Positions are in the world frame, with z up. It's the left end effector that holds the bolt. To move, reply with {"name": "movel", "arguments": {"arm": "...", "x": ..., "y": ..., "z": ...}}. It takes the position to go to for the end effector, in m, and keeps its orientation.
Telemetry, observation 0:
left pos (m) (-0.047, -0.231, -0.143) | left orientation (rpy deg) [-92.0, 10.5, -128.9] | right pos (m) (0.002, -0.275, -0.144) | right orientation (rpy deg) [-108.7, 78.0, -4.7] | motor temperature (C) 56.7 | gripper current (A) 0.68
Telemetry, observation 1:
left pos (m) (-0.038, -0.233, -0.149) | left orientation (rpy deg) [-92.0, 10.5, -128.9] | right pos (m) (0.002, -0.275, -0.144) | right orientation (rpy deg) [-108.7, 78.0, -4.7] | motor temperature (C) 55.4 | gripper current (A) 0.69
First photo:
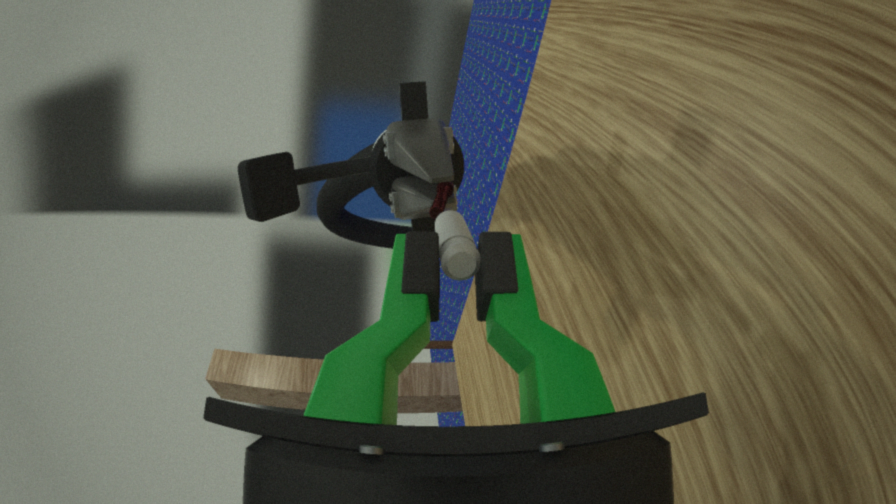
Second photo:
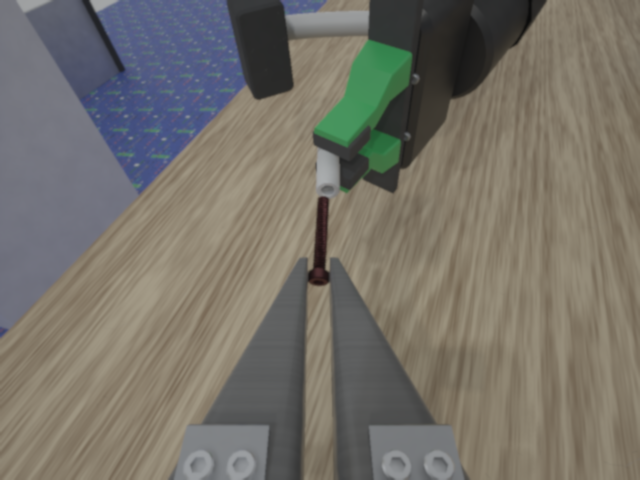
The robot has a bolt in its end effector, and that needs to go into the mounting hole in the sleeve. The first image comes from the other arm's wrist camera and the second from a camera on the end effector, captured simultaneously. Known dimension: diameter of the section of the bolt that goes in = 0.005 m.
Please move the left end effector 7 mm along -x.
{"name": "movel", "arguments": {"arm": "left", "x": -0.045, "y": -0.233, "z": -0.149}}
